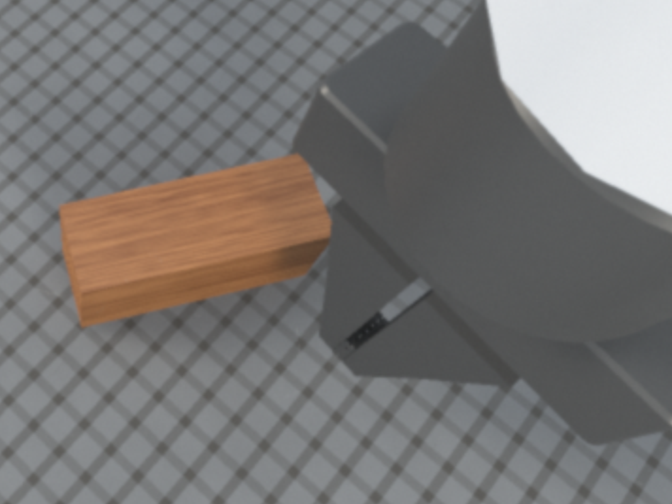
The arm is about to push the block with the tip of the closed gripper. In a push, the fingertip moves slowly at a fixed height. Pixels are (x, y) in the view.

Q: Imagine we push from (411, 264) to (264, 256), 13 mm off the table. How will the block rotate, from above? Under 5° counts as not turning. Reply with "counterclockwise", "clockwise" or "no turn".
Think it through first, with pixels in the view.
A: In the view, it goes mostly left.
The center of mass is at (189, 242). Projected to the push's height, it's at (186, 250).
The push's line passes through the center of mass.
Pushing left, through the center of mass, slides it with almost no turn.
Answer: no turn
